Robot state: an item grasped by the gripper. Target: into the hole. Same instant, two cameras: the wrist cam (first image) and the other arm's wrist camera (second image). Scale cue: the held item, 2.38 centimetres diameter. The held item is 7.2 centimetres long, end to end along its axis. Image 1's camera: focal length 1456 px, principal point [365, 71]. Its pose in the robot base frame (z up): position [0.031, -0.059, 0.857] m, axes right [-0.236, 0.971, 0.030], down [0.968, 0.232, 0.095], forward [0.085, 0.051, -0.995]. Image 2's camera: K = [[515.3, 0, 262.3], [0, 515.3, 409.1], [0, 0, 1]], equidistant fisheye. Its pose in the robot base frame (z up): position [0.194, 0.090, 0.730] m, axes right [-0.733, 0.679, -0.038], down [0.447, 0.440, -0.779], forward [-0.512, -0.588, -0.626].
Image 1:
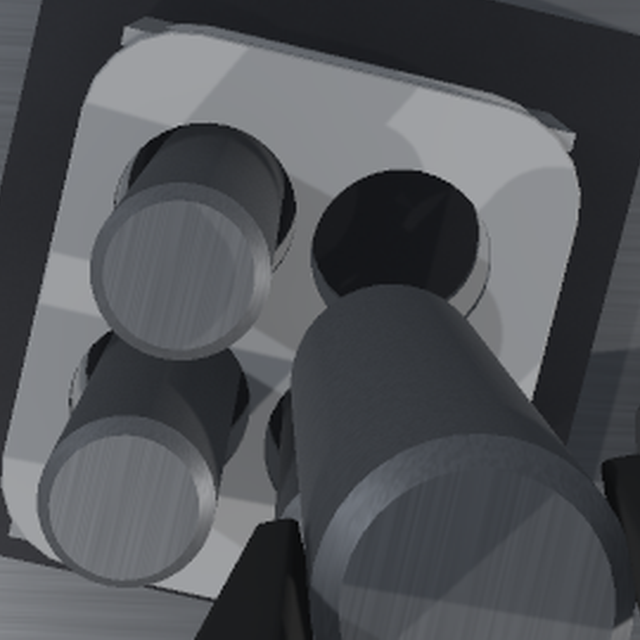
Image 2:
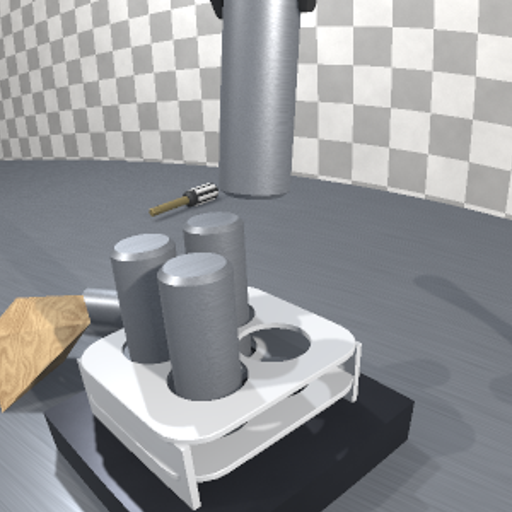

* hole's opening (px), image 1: [400, 258]
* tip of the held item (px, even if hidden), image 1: [388, 379]
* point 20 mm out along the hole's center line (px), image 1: [408, 289]
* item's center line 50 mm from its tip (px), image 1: [439, 509]
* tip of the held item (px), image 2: [254, 193]
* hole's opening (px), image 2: [273, 341]
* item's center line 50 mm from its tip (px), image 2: [260, 46]
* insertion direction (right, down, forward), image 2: [0.04, 0.78, 0.63]
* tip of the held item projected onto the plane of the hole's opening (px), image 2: [261, 340]
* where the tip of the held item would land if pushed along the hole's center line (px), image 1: [372, 269]
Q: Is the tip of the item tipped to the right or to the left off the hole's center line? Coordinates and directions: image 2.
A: left
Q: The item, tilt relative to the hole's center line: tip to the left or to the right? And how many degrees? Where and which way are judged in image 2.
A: left, 5°
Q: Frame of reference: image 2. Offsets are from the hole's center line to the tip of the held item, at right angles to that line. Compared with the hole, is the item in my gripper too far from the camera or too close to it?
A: It's too far from the camera.
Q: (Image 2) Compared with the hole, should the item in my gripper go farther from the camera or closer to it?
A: It should go closer to the camera.
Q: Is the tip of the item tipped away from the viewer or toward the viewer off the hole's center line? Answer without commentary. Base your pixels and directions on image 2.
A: toward
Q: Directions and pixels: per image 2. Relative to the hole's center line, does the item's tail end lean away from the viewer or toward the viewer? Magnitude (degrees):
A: away, 3°
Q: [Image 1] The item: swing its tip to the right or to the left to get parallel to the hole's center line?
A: right
